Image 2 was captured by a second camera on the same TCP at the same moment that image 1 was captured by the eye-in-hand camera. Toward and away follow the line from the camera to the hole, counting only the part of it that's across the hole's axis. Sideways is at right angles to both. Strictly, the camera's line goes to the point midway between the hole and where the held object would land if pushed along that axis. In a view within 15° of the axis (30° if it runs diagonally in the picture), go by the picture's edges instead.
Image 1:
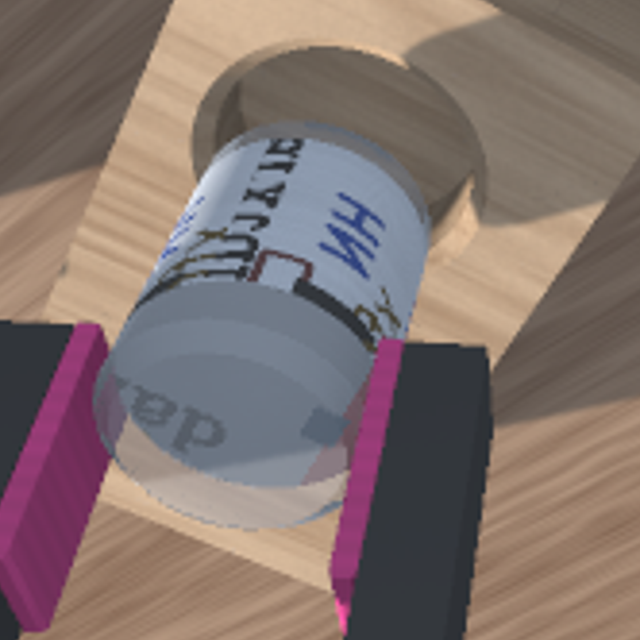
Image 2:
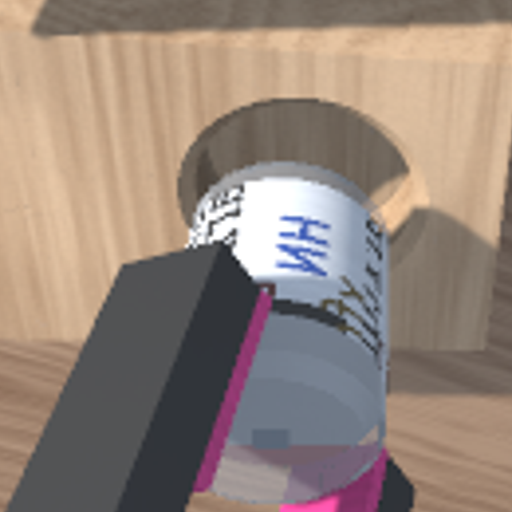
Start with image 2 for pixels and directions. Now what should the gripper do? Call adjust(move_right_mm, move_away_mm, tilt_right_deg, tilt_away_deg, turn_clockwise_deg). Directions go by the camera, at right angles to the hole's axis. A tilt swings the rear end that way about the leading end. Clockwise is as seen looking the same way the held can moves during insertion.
adjust(1.2, 0.3, 0, 0, 0)
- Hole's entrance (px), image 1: (339, 172)
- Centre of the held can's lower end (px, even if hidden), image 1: (319, 211)
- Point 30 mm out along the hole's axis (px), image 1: (274, 342)
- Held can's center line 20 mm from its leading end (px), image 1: (274, 326)
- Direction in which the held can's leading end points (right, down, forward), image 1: [0.05, -0.59, 0.81]
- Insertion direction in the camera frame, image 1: [0.05, -0.59, 0.81]
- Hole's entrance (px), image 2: (305, 202)
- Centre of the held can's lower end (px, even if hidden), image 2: (293, 230)
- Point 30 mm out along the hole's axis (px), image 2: (289, 359)
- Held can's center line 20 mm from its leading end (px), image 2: (281, 336)
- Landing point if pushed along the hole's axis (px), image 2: (296, 199)
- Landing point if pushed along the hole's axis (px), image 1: (332, 178)
